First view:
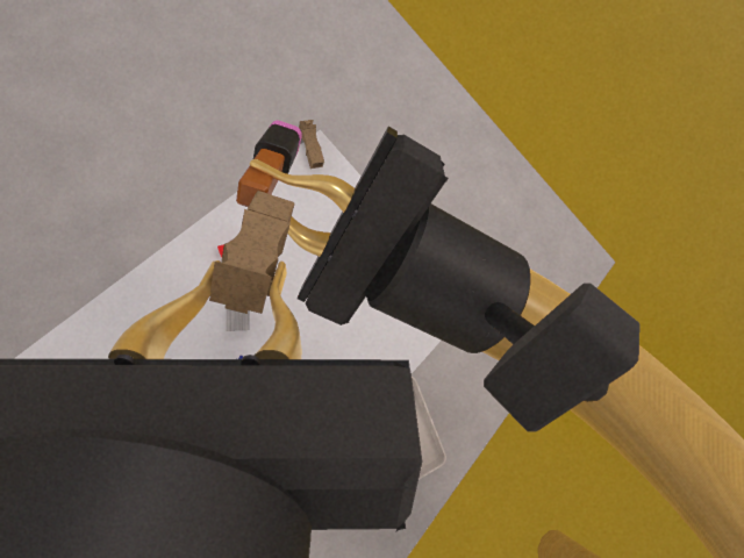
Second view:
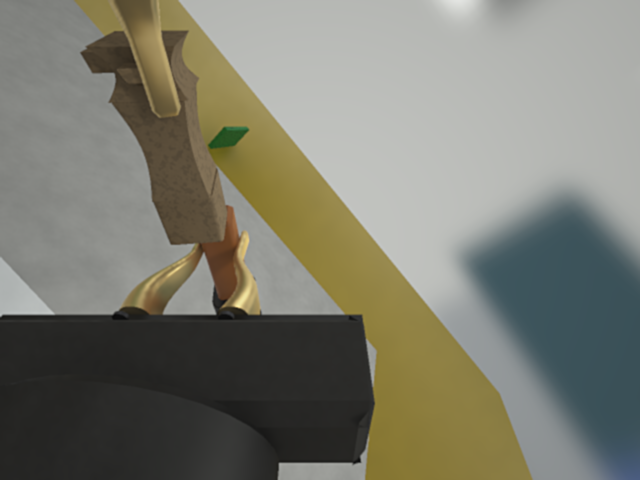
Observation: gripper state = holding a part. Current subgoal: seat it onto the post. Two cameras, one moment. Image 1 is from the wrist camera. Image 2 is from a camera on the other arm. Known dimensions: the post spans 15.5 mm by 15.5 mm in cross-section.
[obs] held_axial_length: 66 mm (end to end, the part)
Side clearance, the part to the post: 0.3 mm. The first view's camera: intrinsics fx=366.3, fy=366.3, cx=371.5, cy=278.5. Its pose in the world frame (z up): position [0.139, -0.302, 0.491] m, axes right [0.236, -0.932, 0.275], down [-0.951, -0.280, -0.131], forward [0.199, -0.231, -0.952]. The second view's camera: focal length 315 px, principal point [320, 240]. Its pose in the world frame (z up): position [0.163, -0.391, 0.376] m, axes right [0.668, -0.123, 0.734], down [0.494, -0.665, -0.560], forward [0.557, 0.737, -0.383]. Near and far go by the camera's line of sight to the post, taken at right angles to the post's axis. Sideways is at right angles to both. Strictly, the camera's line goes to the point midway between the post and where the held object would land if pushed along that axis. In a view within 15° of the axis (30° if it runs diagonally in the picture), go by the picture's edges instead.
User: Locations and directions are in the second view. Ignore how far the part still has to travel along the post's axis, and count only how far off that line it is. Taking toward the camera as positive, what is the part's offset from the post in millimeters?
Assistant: 11.2 mm
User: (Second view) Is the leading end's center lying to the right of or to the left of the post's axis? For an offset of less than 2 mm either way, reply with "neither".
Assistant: left
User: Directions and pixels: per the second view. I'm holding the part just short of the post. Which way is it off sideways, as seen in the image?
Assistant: Left.
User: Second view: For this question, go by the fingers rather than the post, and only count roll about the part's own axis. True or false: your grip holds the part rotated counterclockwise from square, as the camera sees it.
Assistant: False
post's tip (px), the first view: [251, 197]
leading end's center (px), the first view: [272, 212]
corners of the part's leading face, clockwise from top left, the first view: [257, 189], [295, 202], [287, 233], [250, 222]
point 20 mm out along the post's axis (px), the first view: [241, 214]
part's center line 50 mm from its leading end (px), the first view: [249, 265]
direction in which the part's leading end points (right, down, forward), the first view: [-0.02, -0.60, 0.80]
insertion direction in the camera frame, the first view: [-0.02, -0.60, 0.80]
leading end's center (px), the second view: [200, 227]
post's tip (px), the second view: [214, 213]
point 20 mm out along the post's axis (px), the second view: [204, 173]
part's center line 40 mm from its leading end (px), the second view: [171, 132]
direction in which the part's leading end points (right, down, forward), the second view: [-0.02, 0.74, 0.67]
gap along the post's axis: 2.8 mm
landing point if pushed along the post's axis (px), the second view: [202, 232]
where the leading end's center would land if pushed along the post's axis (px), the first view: [273, 210]
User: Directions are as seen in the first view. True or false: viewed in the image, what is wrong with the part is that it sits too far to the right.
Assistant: True
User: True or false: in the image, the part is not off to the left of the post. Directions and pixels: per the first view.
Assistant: True
